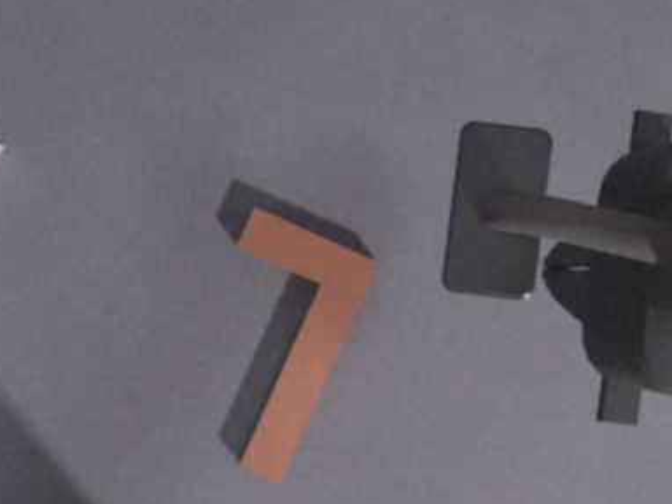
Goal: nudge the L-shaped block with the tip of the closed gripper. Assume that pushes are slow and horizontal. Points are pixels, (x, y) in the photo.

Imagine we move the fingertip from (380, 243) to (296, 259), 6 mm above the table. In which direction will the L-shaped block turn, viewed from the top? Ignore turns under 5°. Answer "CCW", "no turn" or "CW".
CCW

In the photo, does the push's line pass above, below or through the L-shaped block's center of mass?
Above it

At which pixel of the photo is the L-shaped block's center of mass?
(303, 331)

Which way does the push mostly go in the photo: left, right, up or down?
left
